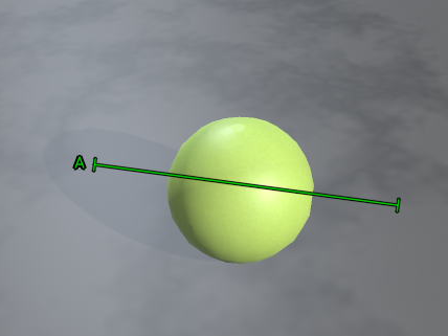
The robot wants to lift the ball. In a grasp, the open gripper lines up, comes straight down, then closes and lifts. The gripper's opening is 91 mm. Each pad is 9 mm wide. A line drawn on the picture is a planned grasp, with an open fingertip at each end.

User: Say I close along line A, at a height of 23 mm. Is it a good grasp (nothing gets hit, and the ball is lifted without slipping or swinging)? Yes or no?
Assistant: Yes
